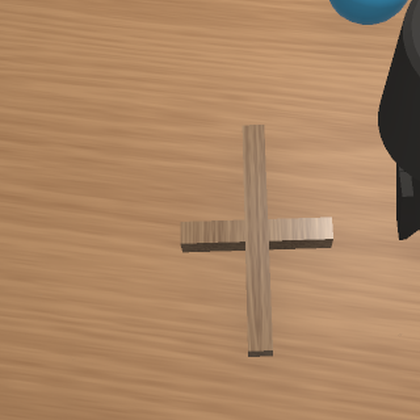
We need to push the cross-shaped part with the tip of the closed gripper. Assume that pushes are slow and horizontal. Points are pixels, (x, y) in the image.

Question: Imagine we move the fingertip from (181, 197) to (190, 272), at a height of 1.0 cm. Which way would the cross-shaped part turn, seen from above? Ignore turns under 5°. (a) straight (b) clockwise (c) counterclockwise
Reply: c
